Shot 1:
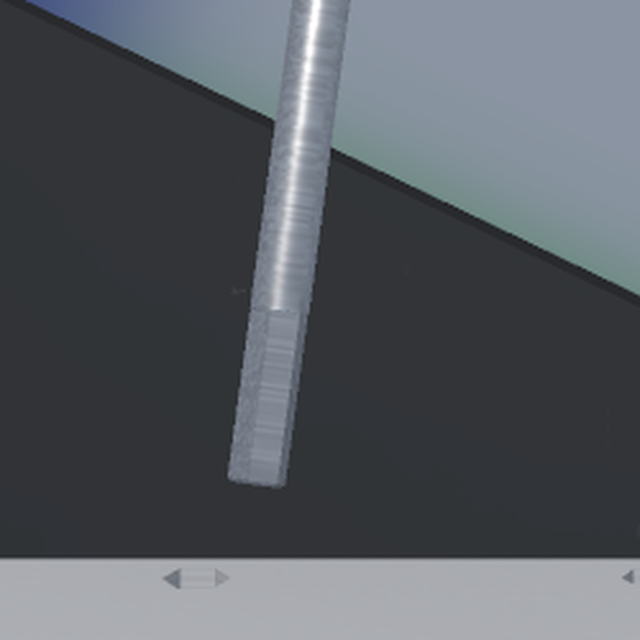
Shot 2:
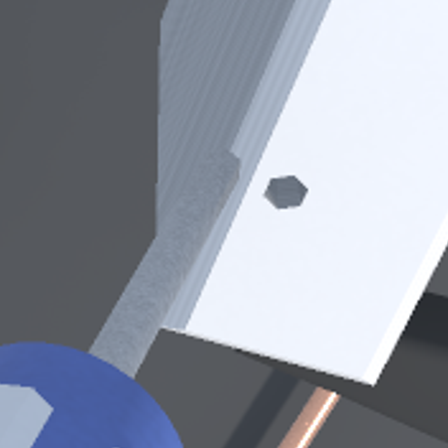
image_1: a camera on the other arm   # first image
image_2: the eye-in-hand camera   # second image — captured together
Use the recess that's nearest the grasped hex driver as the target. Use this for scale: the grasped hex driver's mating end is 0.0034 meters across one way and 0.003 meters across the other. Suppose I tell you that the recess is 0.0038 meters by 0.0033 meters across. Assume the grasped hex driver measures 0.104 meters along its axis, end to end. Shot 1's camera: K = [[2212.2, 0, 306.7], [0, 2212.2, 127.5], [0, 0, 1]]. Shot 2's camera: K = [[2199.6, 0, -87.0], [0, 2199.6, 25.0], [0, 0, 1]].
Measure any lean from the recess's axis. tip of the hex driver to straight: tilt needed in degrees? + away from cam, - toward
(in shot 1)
+16°

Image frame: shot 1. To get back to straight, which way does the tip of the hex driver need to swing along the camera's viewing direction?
Away from the camera

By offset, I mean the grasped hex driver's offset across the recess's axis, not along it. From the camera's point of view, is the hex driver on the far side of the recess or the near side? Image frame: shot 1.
The far side

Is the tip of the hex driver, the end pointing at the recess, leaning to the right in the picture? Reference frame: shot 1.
No

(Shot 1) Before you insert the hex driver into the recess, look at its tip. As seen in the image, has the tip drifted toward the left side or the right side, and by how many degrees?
The left side, 8 degrees

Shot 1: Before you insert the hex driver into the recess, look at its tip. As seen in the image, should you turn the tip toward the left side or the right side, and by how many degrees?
The right side, 8 degrees

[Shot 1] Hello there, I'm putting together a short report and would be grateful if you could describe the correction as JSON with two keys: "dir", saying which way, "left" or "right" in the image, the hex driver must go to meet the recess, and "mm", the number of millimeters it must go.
{"dir": "left", "mm": 3}

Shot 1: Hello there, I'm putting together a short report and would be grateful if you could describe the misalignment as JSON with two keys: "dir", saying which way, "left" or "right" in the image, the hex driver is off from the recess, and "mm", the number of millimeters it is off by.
{"dir": "right", "mm": 3}

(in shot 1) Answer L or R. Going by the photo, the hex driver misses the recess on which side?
R
